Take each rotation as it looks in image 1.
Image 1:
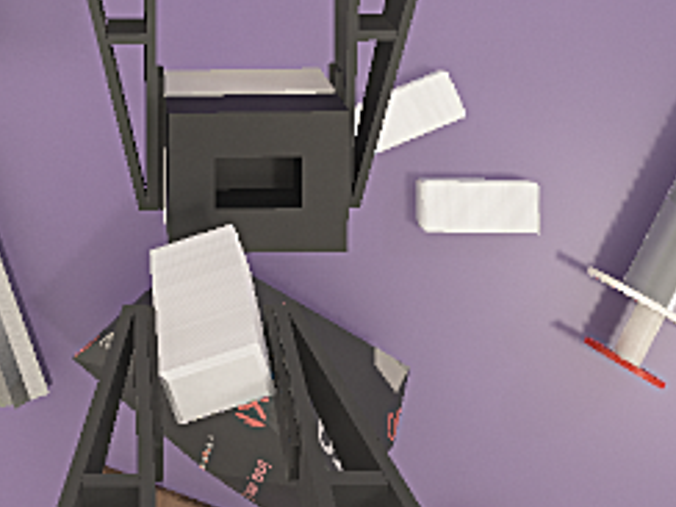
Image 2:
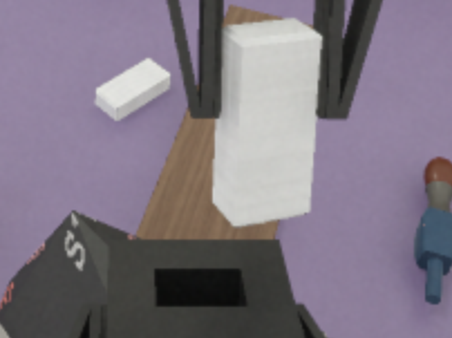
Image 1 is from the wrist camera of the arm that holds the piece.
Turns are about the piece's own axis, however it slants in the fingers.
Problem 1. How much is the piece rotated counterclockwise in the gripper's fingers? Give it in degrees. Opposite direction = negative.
19
